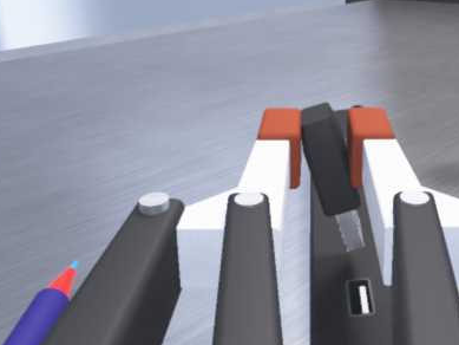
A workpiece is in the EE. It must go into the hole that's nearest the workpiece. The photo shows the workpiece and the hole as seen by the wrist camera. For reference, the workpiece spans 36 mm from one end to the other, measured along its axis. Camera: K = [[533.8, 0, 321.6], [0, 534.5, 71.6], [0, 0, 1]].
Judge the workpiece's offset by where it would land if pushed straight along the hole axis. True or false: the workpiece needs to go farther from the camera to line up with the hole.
False
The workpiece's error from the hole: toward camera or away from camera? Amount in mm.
Away from camera, 14 mm.
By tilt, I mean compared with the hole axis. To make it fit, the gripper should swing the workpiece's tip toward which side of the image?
Left
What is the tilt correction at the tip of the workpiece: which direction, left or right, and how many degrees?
Left, 10°
